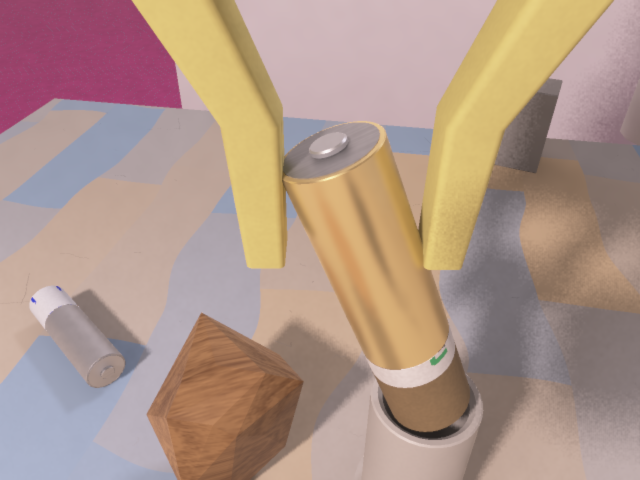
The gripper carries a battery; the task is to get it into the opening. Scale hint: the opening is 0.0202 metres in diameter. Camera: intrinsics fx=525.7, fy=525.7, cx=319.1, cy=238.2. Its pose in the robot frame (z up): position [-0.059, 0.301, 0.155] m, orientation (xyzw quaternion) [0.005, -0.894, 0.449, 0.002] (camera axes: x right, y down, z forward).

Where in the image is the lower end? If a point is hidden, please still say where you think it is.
x=429, y=396
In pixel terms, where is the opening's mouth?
x=426, y=396
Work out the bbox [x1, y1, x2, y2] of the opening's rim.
[382, 362, 470, 434]
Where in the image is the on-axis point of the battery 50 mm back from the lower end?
x=359, y=222
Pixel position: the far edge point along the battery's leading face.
x=434, y=363
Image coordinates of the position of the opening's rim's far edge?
x=433, y=364
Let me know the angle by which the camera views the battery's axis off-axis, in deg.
38 degrees
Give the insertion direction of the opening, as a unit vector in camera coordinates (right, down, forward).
[-0.01, 0.80, 0.60]
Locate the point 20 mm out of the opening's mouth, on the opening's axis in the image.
x=438, y=337
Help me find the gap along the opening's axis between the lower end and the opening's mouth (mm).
3.2 mm
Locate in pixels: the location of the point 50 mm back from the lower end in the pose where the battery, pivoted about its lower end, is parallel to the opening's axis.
x=468, y=211
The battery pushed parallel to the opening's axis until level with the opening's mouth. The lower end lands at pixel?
x=427, y=405
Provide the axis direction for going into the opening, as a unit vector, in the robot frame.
[0.00, 0.00, -1.00]
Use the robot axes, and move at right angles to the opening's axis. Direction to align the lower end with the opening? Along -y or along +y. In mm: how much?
-y, 2.4 mm
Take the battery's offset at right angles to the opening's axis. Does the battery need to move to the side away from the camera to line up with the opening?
Yes
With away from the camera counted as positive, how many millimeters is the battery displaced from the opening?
-2.3 mm
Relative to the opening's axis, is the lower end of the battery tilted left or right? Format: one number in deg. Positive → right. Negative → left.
21
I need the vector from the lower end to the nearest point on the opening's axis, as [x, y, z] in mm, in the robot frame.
[-0.2, -2.4, 0.0]
